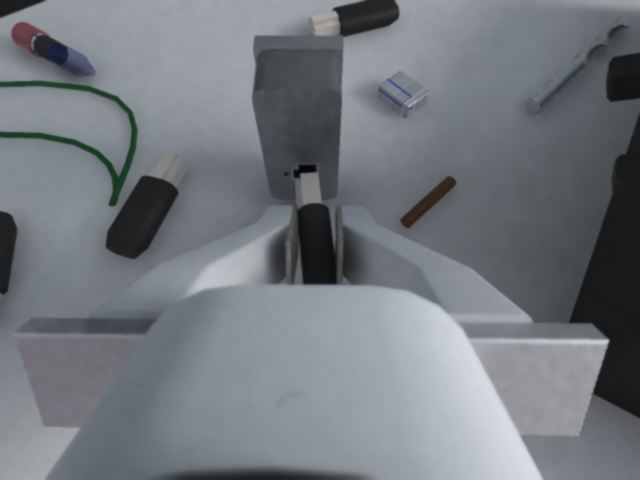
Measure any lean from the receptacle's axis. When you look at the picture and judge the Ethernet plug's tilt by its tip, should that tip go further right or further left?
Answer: The tip should go further right.
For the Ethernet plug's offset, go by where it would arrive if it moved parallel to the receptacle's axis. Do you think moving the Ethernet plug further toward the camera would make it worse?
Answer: Yes
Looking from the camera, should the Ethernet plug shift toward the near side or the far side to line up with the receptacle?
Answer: Far side
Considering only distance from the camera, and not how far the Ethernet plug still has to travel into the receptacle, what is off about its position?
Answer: It is too close to the camera
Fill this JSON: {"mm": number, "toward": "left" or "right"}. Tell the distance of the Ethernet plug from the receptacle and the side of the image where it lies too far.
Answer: {"mm": 1, "toward": "right"}
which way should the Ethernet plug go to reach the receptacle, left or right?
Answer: left
